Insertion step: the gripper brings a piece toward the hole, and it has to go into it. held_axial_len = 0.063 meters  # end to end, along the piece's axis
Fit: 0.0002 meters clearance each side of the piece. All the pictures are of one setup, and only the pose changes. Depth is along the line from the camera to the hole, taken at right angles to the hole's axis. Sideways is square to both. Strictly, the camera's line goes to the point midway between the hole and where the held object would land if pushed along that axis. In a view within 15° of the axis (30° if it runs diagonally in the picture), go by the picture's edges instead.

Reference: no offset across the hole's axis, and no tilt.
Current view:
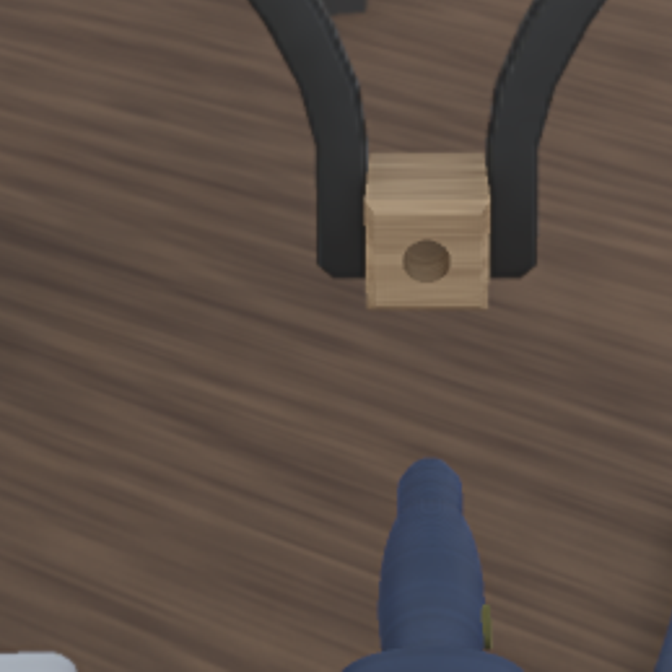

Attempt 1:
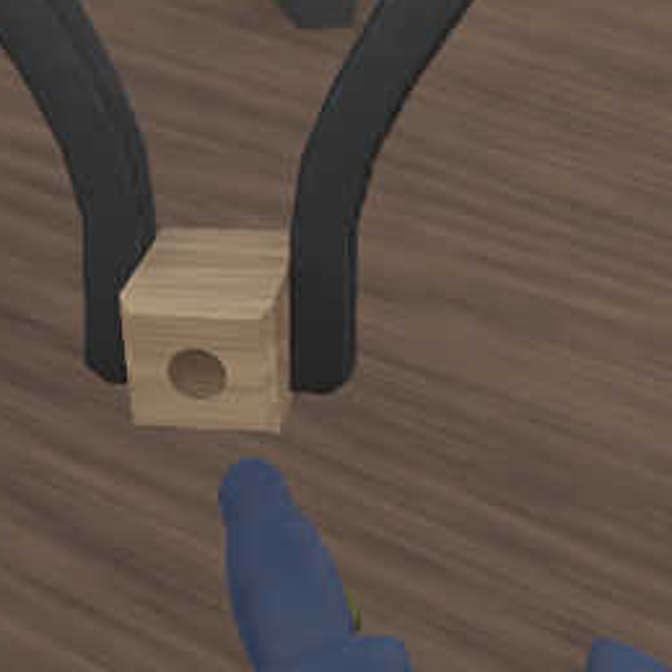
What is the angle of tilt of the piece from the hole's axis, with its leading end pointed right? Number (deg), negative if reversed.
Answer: -26

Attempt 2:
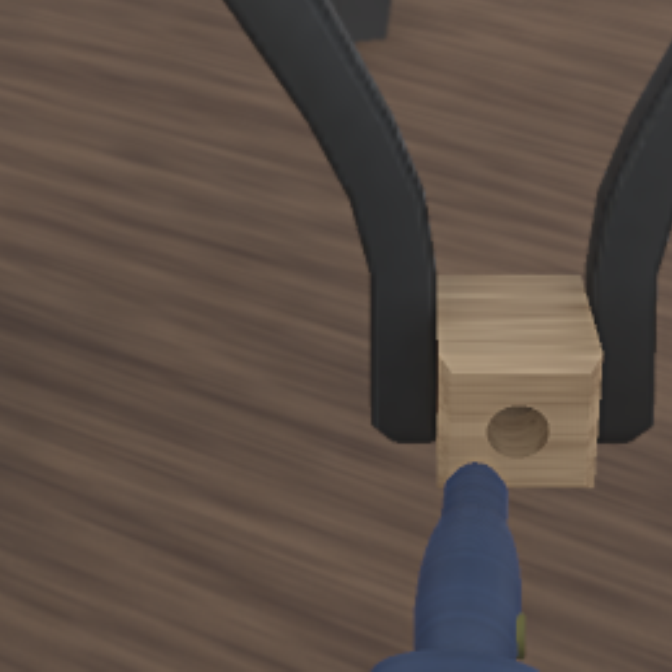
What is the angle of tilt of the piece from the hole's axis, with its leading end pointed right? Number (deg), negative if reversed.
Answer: 6
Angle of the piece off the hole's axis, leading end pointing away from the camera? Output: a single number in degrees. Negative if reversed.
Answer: 1

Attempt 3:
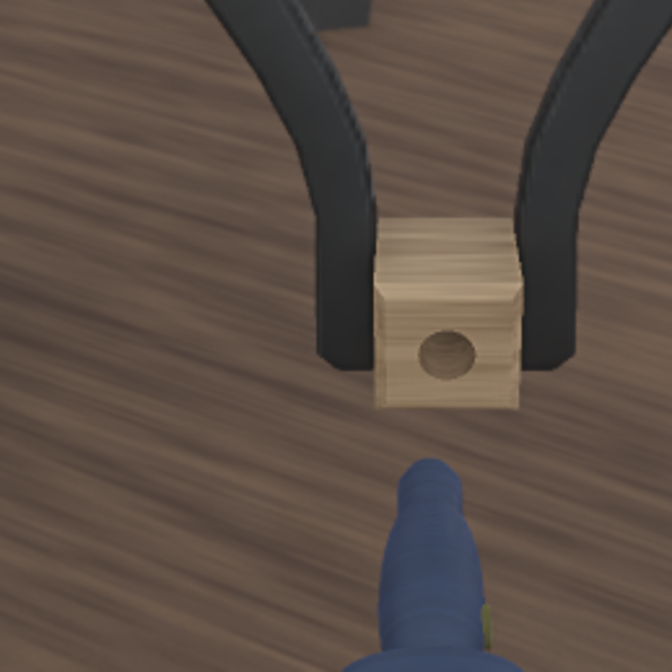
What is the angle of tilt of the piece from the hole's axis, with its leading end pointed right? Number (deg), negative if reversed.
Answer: 0
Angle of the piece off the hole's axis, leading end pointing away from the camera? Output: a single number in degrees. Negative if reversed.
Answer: 0

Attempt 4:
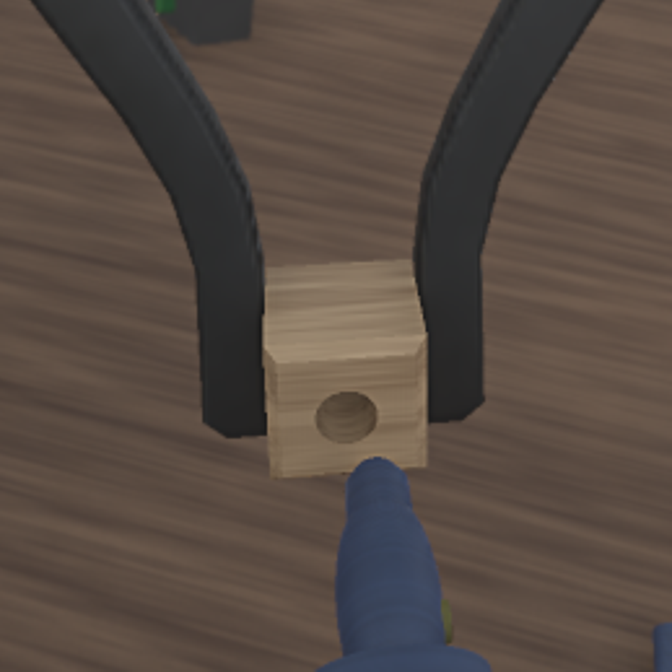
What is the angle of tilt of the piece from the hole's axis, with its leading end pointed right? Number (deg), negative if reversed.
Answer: 0
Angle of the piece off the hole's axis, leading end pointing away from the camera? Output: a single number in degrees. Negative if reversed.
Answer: 0

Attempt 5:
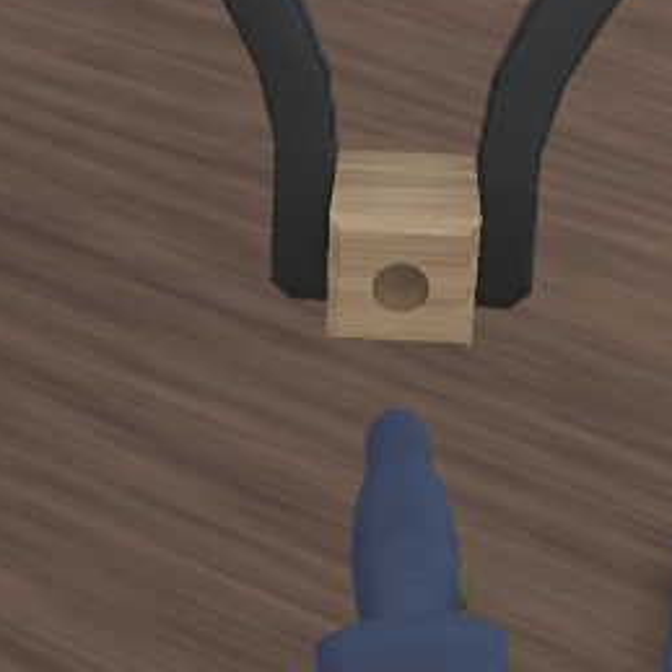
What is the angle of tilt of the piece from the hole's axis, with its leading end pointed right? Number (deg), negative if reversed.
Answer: -4
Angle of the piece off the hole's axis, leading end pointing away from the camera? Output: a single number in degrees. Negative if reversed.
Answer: -3

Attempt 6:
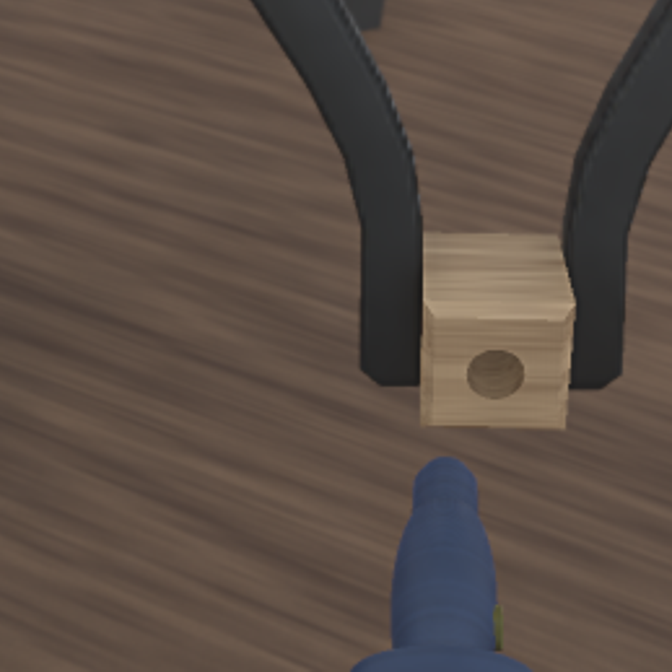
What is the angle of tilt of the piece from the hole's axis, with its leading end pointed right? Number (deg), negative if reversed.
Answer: 2
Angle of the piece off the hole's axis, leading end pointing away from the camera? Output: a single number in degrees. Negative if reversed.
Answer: 0

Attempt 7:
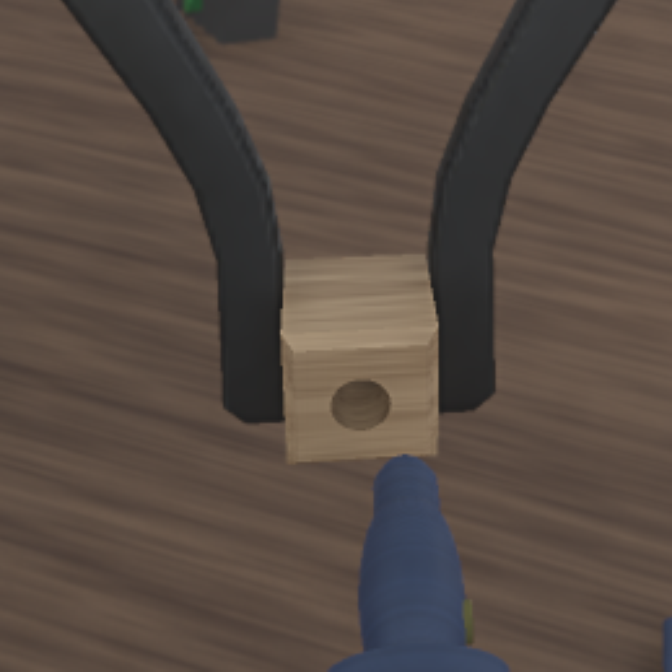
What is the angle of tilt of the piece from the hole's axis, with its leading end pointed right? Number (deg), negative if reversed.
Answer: 2
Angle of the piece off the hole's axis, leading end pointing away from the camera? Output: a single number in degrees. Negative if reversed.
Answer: 0
